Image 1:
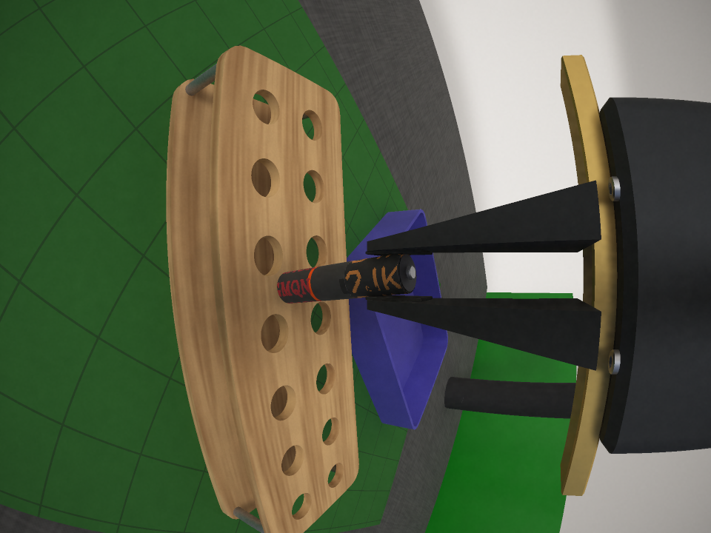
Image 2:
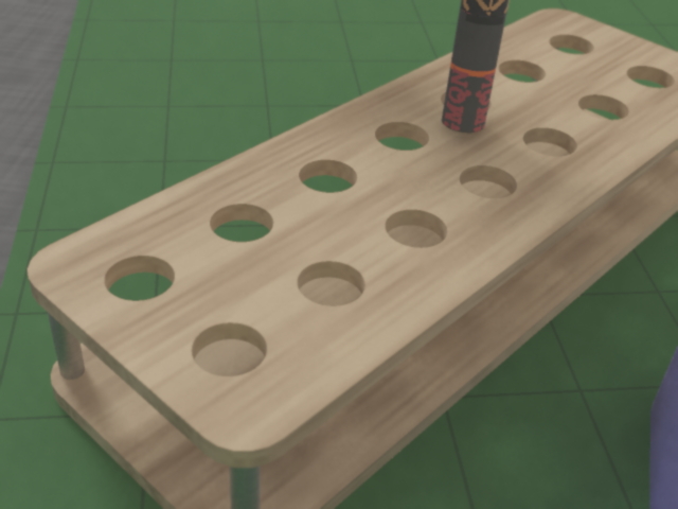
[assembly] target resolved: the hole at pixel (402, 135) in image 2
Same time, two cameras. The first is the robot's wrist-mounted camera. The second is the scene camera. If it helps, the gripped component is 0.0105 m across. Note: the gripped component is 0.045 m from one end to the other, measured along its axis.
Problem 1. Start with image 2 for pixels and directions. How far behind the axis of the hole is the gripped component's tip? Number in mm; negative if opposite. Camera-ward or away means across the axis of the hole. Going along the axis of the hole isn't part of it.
+7.6

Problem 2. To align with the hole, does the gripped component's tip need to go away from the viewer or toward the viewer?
toward

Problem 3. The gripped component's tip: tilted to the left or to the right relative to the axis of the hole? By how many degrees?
1° left

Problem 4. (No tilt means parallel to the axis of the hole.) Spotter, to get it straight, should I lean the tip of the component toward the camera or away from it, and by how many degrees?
Away from the camera, 8°

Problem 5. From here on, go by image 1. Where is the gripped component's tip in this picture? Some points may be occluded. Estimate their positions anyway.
[288, 287]

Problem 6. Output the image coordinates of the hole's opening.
[275, 333]

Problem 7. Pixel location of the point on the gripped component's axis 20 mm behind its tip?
[334, 282]

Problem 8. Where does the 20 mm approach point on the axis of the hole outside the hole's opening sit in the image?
[324, 341]

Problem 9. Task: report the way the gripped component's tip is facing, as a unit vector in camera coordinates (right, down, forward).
[-0.82, 0.11, 0.56]

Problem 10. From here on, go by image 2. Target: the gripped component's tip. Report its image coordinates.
[462, 124]

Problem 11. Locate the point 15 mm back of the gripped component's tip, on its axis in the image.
[473, 64]

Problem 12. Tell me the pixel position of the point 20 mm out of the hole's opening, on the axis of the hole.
[411, 57]

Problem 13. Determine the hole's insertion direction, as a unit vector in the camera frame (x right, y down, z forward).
[-0.06, 0.77, 0.64]

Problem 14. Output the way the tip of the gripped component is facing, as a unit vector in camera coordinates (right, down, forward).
[-0.09, 0.84, 0.53]

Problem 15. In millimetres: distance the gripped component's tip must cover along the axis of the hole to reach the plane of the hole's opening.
0.8 mm

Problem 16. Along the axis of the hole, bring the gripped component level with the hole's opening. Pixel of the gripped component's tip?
[462, 127]

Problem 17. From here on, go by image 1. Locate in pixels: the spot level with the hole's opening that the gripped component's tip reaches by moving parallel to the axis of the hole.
[286, 287]

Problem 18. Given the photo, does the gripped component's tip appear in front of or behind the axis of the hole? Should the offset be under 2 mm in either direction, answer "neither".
behind

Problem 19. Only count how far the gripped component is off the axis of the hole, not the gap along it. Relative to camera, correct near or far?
Near
